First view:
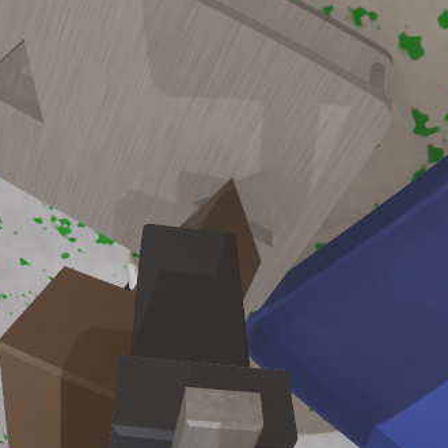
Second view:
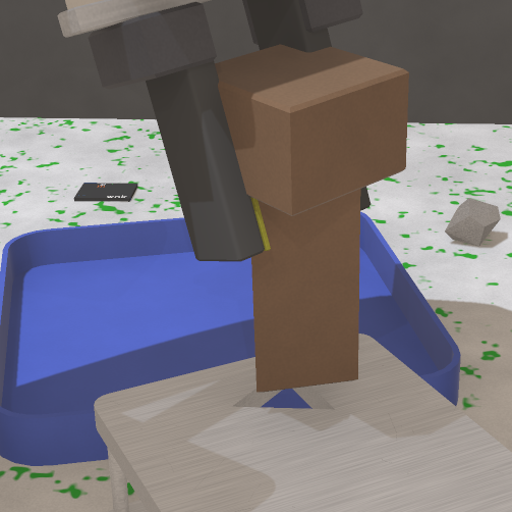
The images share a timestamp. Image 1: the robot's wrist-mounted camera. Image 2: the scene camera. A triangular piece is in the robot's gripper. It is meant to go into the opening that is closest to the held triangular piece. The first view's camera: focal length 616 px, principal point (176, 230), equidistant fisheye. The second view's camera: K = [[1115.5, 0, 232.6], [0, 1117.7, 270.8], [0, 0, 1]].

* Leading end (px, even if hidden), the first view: (222, 223)
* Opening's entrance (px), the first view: (243, 207)
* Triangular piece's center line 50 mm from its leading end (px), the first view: (162, 321)
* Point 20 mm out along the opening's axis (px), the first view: (228, 242)
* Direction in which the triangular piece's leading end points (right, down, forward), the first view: [0.36, -0.50, 0.79]
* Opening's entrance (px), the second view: (285, 392)
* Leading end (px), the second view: (301, 371)
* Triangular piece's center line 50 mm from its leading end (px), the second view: (299, 219)
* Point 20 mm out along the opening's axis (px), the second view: (284, 333)
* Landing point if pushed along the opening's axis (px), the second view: (301, 395)
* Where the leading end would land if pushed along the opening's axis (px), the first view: (229, 209)
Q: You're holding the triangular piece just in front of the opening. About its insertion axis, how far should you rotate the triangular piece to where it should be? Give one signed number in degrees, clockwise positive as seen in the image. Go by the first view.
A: +15°
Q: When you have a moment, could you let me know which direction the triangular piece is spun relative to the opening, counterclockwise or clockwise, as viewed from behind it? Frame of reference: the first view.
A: Counterclockwise
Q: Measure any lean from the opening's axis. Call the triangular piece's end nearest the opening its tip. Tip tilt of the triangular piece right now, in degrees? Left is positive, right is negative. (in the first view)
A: -3°
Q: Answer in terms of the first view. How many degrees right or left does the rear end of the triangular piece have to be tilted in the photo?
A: 3° right.
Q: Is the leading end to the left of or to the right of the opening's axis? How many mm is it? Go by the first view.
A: Left, 4 mm
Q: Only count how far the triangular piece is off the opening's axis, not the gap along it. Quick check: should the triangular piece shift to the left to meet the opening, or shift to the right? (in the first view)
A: It should shift to the right.
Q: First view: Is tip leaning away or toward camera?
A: away
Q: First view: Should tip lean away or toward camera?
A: toward
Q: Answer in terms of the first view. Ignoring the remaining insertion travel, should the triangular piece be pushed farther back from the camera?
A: No.
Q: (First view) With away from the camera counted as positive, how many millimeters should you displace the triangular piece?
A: -3 mm
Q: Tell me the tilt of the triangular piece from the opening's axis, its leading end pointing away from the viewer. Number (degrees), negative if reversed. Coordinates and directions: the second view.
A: 4
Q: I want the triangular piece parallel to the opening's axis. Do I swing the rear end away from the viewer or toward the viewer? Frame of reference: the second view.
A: Away
